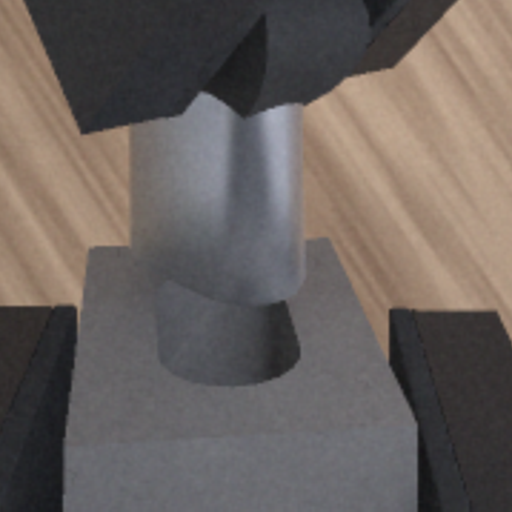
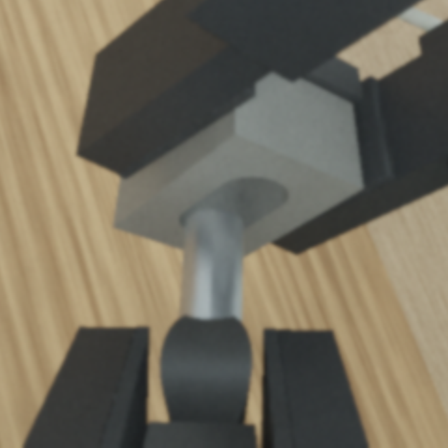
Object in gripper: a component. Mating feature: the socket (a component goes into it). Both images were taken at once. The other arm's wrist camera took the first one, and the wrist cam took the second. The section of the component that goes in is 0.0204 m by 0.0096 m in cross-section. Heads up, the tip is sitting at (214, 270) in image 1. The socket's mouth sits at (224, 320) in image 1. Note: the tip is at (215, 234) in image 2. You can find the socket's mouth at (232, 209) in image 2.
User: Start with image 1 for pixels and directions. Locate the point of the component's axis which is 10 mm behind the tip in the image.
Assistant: (213, 162)
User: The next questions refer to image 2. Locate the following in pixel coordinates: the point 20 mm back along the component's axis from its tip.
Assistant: (208, 362)
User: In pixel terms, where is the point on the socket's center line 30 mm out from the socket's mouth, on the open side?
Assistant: (228, 410)
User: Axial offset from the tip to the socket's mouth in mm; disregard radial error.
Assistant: 2.2 mm
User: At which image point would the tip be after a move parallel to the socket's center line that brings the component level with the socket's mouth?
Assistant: (215, 222)
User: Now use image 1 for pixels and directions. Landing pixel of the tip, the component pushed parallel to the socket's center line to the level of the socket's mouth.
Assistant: (213, 293)
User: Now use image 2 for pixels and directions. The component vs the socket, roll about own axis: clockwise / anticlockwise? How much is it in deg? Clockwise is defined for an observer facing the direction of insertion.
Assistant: Anticlockwise, 35 degrees
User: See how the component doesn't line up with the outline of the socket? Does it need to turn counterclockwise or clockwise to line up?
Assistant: clockwise
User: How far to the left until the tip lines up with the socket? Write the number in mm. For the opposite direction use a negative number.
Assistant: -2.8
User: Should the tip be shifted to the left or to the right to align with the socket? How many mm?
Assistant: Right, 2.8 mm
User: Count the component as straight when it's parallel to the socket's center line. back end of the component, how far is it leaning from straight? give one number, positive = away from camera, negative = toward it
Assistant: +2°
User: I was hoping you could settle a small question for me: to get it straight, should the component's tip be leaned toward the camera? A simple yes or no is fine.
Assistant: No
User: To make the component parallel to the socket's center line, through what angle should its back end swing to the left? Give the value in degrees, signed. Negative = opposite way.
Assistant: -1
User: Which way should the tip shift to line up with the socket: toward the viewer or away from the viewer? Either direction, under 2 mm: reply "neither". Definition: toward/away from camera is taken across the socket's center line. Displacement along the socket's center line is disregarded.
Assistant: Toward
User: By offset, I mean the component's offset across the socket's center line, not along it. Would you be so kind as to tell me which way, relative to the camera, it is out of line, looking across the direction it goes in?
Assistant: Away from the camera
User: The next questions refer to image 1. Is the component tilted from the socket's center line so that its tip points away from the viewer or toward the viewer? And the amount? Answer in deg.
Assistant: Toward, 2 degrees
